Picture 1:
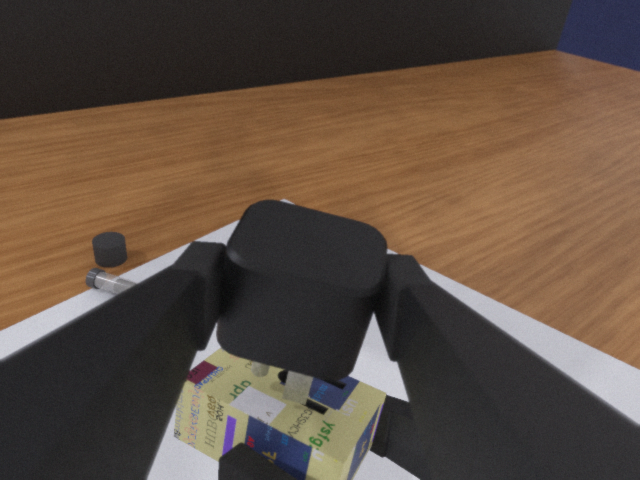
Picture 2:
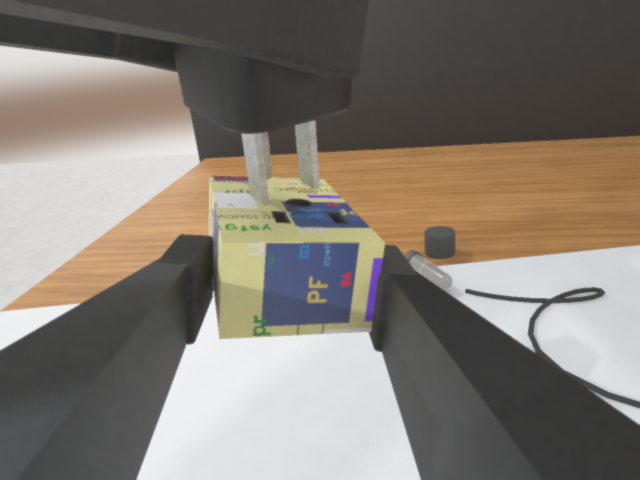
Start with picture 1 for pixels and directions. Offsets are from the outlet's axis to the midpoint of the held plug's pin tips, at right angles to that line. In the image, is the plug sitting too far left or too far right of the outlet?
Left
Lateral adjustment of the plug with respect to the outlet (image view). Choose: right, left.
Right
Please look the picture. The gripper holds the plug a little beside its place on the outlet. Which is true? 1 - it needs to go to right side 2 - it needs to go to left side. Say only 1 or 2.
1
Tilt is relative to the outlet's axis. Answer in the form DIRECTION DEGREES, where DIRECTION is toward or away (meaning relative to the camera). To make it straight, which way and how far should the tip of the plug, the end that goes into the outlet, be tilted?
toward 13
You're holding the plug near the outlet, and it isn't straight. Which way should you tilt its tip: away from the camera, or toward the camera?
toward
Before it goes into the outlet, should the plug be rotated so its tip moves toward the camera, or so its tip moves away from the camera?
It should be rotated so its tip moves toward the camera.
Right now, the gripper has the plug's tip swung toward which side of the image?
Left
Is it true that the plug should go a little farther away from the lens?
Yes
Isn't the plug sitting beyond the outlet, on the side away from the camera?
No
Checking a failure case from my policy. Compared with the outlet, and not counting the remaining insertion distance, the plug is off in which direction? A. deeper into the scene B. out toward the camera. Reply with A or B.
B
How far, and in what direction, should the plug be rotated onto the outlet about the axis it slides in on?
19 degrees clockwise
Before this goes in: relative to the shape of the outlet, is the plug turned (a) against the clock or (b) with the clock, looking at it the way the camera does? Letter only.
a
